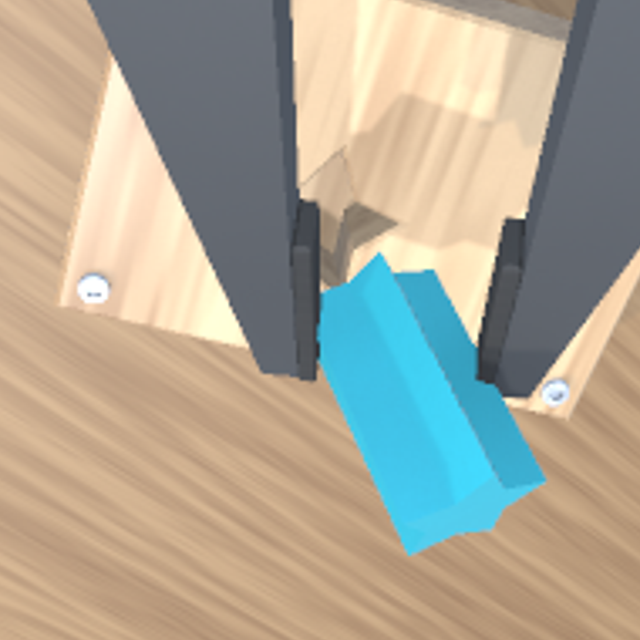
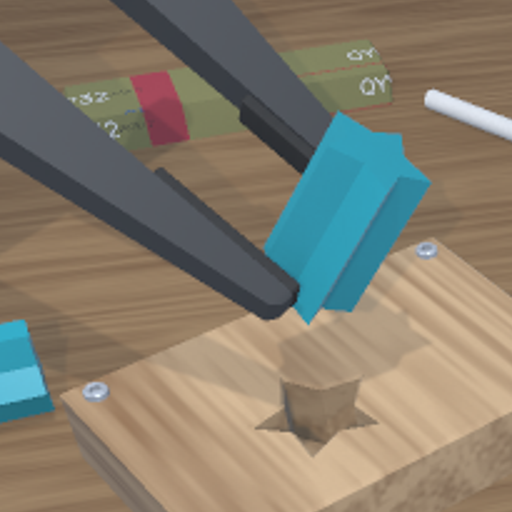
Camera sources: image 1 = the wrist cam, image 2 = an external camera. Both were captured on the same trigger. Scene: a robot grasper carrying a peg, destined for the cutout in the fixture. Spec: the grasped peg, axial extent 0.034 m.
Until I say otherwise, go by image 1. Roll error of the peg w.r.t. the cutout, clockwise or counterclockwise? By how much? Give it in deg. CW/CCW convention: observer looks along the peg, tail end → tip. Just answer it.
counterclockwise, 13 degrees
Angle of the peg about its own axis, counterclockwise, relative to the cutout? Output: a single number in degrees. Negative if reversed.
13
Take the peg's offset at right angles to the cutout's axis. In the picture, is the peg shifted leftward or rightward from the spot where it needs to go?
It's shifted rightward.
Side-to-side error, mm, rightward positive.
4.4 mm
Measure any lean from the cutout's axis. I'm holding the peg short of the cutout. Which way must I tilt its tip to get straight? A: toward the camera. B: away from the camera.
B
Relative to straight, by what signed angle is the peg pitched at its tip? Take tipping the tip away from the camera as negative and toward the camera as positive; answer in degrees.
+30°
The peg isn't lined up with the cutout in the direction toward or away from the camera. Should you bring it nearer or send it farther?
Farther
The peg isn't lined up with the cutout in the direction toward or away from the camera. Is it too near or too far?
Too near
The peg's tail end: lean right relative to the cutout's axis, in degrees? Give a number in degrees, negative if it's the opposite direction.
12
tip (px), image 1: (363, 298)
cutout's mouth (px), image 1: (316, 229)
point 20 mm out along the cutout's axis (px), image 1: (328, 290)
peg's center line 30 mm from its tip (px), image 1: (456, 487)
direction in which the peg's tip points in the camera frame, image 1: [-0.37, -0.82, 0.44]
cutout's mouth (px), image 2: (317, 410)
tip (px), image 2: (300, 286)
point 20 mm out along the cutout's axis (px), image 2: (301, 330)
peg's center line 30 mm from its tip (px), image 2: (368, 168)
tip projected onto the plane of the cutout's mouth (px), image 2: (322, 396)
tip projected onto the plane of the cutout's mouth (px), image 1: (342, 215)
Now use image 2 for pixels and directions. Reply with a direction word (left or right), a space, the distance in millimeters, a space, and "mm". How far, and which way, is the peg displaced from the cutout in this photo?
right 1.4 mm
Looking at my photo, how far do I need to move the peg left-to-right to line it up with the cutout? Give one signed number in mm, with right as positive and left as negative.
-1.4 mm
